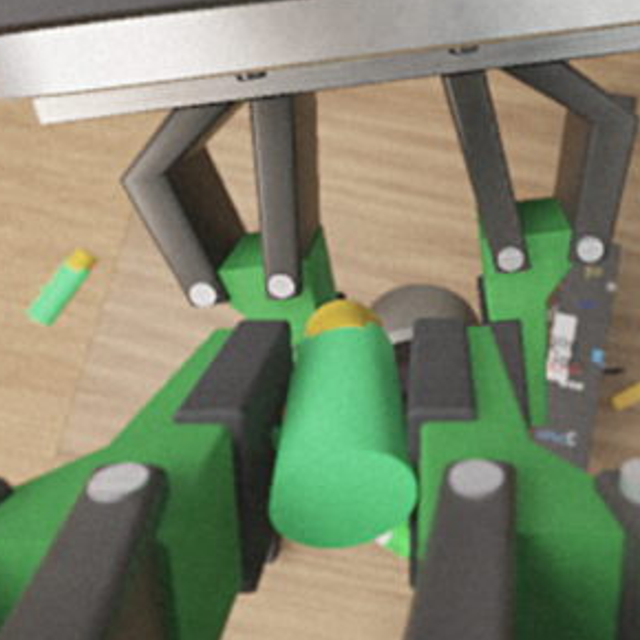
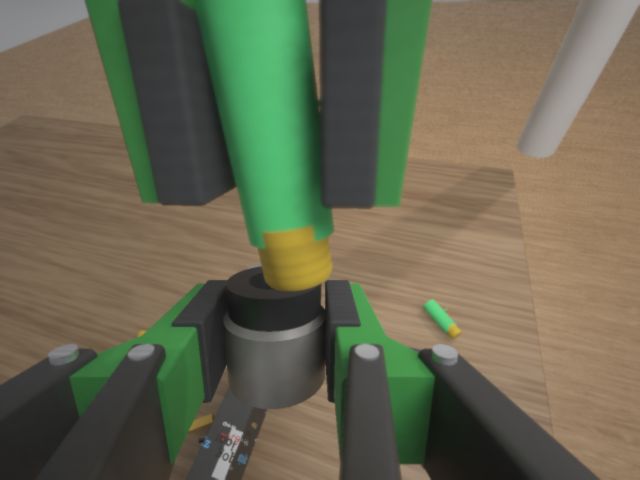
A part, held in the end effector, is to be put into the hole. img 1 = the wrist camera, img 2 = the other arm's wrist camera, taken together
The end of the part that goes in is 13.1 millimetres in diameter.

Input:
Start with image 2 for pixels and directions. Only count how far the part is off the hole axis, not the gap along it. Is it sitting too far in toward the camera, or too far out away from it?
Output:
Too far in toward the camera
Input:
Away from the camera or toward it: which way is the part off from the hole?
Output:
toward
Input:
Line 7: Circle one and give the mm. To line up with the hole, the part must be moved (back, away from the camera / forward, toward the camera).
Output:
Back, away from the camera, 29.4 mm
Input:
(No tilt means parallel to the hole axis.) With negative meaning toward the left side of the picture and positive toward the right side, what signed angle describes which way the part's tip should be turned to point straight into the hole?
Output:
-9°
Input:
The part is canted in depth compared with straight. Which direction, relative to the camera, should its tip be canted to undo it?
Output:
Toward the camera
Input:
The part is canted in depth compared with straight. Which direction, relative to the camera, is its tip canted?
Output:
Away from the camera
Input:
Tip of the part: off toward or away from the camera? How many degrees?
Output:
Away, 6°
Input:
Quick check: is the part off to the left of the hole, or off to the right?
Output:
It's off to the right.
